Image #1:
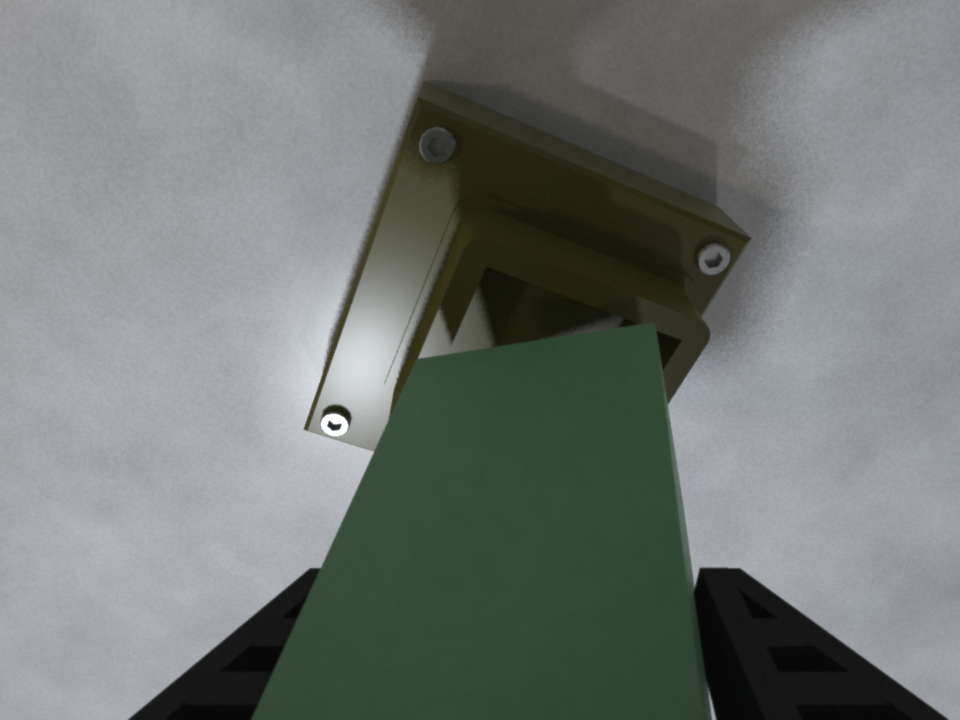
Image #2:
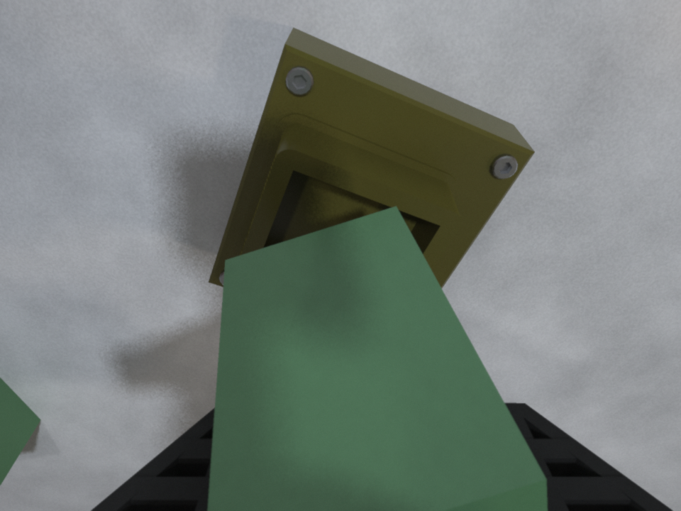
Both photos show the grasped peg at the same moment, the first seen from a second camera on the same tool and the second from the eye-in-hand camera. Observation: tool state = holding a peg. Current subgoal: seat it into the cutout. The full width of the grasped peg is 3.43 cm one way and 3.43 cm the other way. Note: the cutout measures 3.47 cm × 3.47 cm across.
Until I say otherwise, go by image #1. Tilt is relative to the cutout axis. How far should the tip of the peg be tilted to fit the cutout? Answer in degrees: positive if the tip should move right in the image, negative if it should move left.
-10°
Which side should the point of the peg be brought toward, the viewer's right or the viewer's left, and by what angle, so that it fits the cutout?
The viewer's left, 10°
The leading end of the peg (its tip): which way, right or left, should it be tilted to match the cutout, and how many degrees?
Left, 10°
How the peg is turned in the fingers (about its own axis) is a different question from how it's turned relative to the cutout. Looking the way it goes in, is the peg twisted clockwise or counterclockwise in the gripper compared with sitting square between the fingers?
It's twisted counterclockwise in the gripper.
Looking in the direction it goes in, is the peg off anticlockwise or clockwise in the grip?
anticlockwise
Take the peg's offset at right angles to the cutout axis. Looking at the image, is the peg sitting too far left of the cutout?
No
